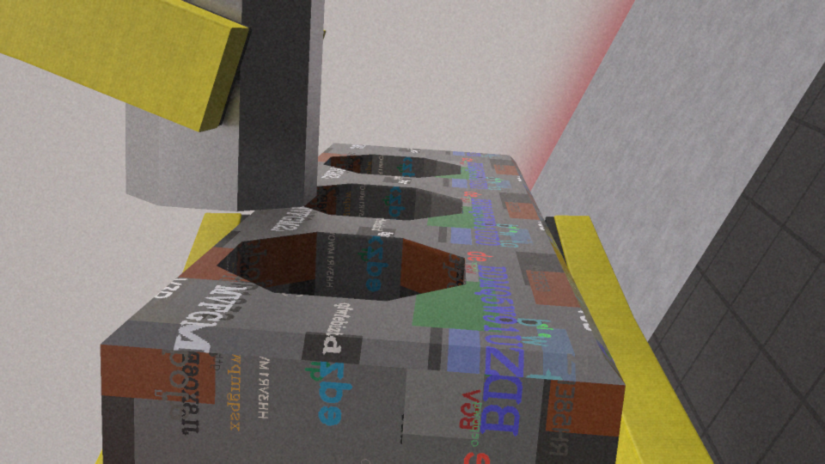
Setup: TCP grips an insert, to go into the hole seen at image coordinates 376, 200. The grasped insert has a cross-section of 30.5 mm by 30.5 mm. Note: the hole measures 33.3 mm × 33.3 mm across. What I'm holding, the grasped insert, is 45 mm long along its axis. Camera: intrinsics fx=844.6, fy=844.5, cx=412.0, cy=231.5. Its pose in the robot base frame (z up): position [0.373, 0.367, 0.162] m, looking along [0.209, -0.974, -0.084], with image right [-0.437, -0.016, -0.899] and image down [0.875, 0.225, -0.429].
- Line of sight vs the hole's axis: 79.0°
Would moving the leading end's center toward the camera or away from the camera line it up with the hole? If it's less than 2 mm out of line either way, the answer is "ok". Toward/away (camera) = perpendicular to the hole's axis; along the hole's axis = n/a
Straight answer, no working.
Away
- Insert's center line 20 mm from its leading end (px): (227, 79)
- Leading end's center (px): (224, 194)
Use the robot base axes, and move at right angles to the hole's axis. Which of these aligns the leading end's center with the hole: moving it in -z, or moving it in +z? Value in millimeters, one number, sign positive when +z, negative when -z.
-24
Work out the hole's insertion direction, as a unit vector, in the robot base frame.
[0.93, 0.00, -0.38]
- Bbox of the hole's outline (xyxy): [287, 183, 462, 219]
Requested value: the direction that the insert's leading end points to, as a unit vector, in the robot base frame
[0.92, 0.03, -0.38]
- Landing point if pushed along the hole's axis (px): (224, 205)
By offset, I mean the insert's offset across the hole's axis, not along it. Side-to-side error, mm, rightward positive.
-28 mm
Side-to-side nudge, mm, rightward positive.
28 mm
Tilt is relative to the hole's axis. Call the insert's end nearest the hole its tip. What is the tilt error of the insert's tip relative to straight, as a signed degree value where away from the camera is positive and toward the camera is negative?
-1.9°
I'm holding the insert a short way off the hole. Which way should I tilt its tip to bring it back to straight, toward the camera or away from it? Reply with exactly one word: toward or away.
away
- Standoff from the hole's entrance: 2 mm
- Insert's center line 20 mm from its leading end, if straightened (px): (226, 79)
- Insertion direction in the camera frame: [-0.06, 0.97, 0.23]
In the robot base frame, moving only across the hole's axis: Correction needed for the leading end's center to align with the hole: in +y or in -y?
-y
